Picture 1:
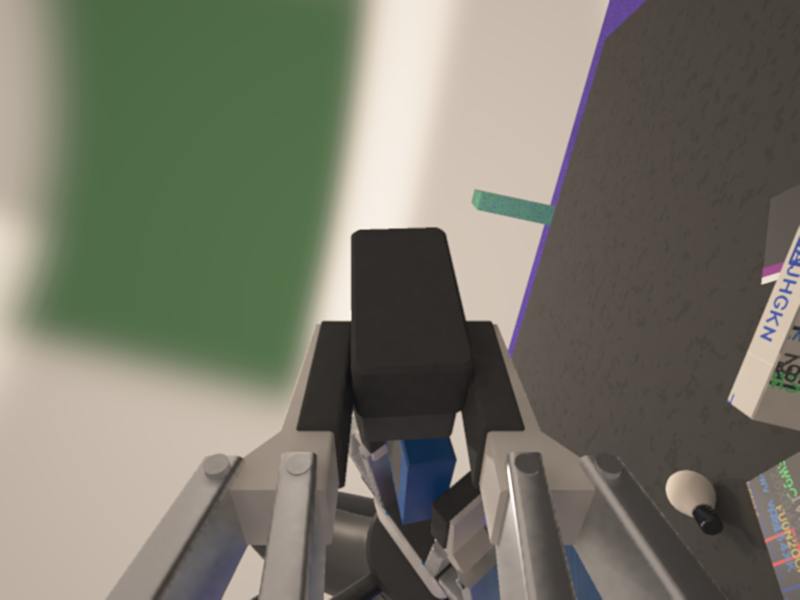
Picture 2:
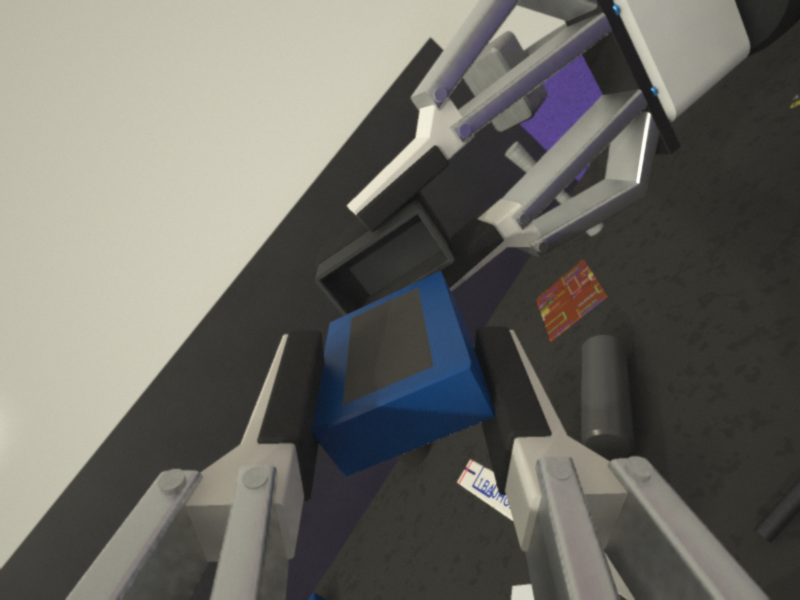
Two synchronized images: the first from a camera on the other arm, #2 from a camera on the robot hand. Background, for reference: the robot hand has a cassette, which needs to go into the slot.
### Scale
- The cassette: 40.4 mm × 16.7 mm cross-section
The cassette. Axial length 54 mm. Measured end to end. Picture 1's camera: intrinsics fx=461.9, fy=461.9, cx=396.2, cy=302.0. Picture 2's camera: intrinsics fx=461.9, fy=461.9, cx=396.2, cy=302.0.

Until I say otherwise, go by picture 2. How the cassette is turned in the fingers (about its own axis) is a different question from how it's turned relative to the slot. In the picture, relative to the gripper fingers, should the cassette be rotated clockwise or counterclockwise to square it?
It should be rotated clockwise.
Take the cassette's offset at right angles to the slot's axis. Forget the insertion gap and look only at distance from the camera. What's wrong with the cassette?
Too far from the camera.
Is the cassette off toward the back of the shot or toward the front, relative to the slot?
Toward the back
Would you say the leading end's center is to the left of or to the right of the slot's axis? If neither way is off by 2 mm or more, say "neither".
Right
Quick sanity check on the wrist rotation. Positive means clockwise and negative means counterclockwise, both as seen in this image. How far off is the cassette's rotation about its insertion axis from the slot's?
8°
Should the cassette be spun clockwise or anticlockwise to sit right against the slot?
anticlockwise
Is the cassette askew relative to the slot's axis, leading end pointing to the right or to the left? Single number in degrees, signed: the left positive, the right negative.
0
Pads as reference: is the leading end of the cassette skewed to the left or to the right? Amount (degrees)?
Left, 1 degree
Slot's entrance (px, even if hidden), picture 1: (401, 367)
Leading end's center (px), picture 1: (417, 409)
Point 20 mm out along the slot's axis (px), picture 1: (399, 401)
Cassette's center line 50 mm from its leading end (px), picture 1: (411, 470)
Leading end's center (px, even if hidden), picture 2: (395, 316)
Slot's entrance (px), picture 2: (384, 270)
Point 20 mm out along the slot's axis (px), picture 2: (385, 292)
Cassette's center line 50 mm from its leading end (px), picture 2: (403, 415)
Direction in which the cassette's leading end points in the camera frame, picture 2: [-0.04, -0.44, 0.90]
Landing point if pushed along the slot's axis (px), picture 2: (392, 284)
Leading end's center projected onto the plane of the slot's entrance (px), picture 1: (422, 364)
